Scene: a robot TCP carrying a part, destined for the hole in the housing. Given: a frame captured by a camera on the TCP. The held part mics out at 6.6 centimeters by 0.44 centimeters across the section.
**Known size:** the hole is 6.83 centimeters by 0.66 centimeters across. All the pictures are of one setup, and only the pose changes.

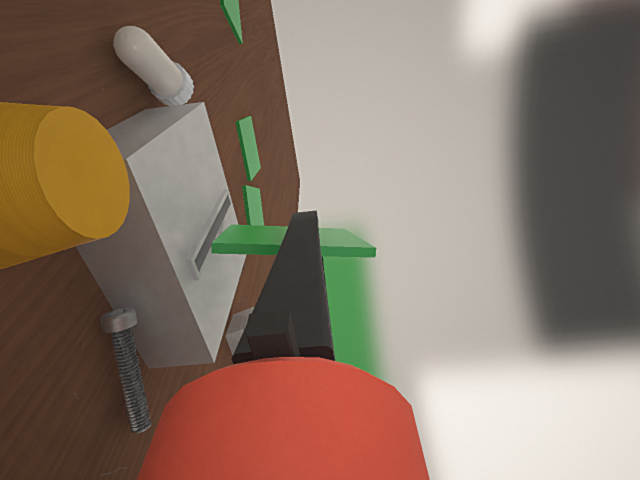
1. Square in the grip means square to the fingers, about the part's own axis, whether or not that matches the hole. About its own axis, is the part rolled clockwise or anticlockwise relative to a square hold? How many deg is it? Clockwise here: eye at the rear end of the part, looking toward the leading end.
23 degrees clockwise
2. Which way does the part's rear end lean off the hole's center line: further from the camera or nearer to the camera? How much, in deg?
11 degrees further
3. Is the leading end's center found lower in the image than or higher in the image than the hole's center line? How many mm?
4.9 mm lower
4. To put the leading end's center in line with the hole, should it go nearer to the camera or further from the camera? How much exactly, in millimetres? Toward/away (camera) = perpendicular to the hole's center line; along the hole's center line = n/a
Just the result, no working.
9.3 mm further
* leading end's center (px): (222, 236)
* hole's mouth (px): (215, 227)

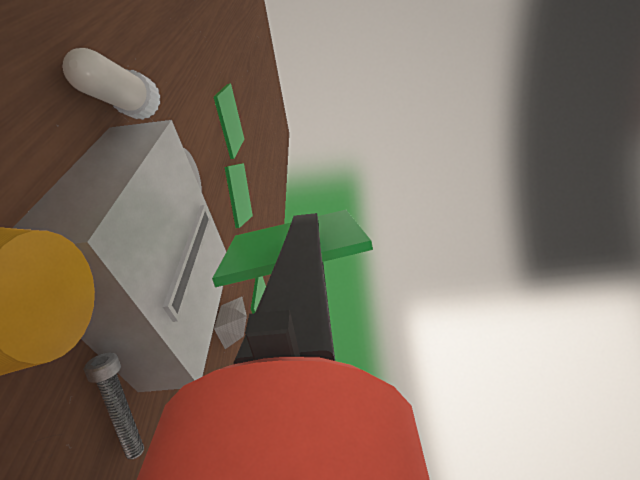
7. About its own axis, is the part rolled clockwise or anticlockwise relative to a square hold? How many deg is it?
16 degrees clockwise
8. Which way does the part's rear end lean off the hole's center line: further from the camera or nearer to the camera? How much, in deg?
4 degrees further
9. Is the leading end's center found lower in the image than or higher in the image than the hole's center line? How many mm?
2.5 mm lower
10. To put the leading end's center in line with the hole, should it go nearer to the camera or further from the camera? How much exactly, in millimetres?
2.7 mm further
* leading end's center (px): (226, 257)
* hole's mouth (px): (193, 255)

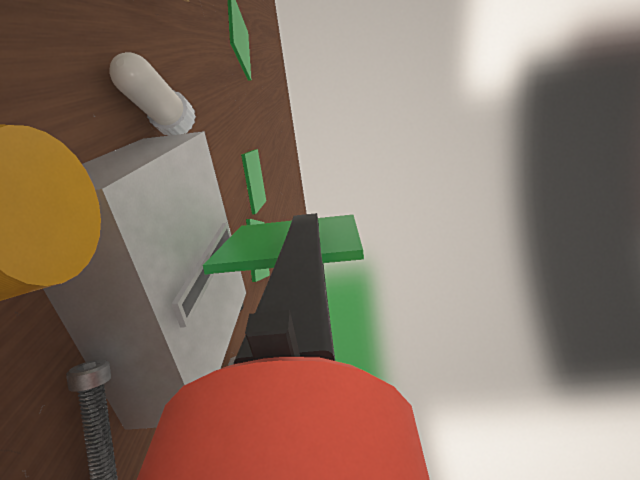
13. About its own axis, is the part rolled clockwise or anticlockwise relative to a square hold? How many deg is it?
16 degrees clockwise
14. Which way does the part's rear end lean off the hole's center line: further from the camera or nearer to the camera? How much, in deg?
0 degrees
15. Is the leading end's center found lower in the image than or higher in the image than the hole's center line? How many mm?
8.7 mm higher
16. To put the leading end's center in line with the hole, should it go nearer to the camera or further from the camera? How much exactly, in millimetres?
16.9 mm nearer
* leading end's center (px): (225, 246)
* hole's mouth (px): (210, 265)

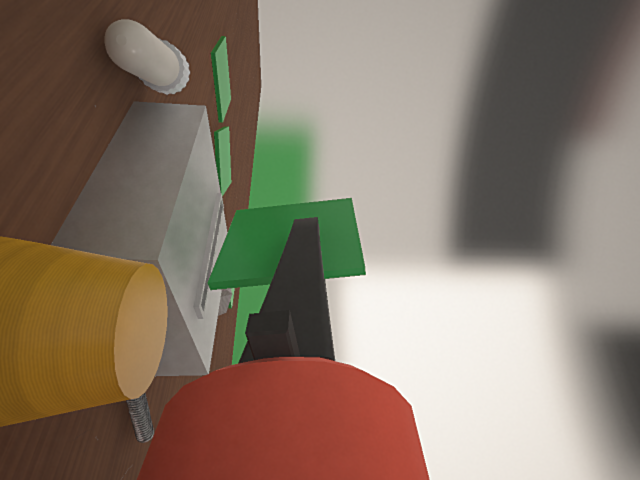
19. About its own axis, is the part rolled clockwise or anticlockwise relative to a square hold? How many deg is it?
0 degrees
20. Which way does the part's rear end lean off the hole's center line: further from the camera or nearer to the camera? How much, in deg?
9 degrees nearer
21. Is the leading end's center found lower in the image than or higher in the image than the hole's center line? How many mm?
2.7 mm higher
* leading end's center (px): (225, 244)
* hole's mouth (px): (213, 249)
